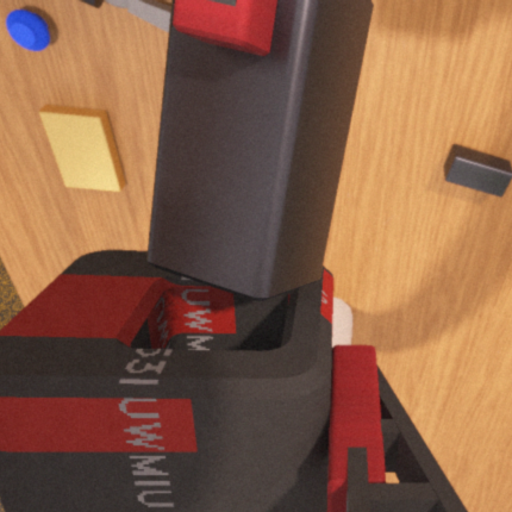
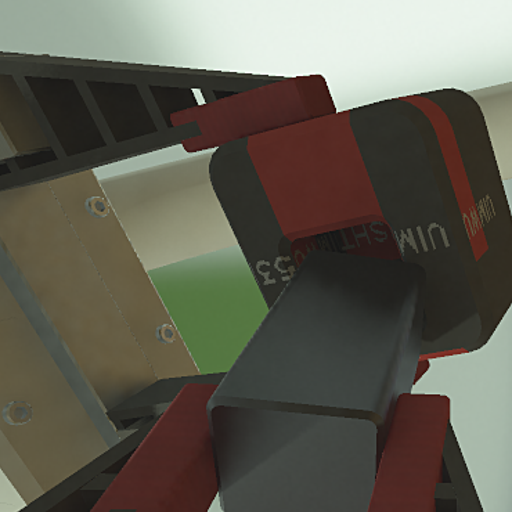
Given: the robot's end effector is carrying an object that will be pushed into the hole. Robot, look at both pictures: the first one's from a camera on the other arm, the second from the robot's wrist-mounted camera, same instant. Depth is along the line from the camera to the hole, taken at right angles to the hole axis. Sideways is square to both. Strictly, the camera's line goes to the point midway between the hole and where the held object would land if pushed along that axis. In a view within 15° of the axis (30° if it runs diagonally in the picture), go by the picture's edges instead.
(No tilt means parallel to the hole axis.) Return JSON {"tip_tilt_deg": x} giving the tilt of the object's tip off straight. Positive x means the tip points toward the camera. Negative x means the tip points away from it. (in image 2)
{"tip_tilt_deg": -5.4}
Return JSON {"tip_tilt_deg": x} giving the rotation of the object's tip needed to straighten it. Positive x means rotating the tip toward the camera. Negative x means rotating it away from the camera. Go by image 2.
{"tip_tilt_deg": 5.4}
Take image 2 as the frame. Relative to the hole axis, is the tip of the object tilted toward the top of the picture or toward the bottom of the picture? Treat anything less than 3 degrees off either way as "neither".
Up
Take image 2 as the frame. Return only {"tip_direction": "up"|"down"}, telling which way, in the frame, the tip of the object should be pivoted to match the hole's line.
{"tip_direction": "down"}
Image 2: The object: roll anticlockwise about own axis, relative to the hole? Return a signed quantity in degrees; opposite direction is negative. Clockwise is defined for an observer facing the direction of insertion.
-24.7
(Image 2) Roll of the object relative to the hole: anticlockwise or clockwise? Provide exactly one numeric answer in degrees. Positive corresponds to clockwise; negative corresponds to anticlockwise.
24.7
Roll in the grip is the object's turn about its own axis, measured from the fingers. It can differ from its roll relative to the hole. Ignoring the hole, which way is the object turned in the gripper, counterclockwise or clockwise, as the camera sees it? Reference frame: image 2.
It's turned clockwise in the gripper.
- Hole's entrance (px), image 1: (217, 308)
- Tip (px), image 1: (239, 273)
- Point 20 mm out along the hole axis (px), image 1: (205, 174)
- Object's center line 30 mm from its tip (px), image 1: (270, 62)
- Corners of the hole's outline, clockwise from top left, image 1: (165, 278), (290, 282), (279, 345), (123, 342)
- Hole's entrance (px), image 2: (353, 286)
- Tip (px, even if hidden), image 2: (367, 305)
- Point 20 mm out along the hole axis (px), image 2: (294, 330)
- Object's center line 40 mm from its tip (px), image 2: (302, 461)
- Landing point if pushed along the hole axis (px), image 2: (376, 297)
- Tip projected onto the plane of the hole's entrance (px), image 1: (240, 298)
